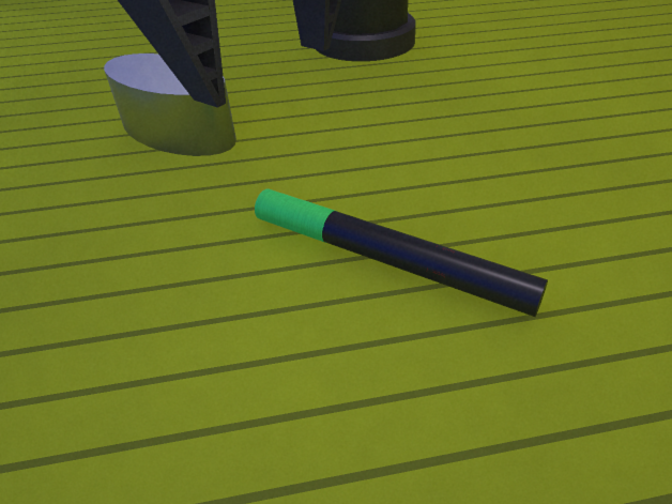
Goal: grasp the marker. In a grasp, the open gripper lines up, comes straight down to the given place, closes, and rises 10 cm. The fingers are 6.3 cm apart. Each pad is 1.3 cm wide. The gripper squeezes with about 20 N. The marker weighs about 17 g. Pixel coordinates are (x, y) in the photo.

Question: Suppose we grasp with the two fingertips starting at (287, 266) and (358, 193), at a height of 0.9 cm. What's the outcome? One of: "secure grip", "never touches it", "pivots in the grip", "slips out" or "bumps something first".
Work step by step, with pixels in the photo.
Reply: Way in: clear.
The fingers overlap it by 0.7 cm from their tips.
Width at the pads: 1.5 cm
Once gripped, the pads press on it about 5° from head-on.
Weight: about 17 g
Center of mass: (386, 245), 3.1 cm horizontally from the middle of where it's gripped
The pads can hold that.
Answer: secure grip
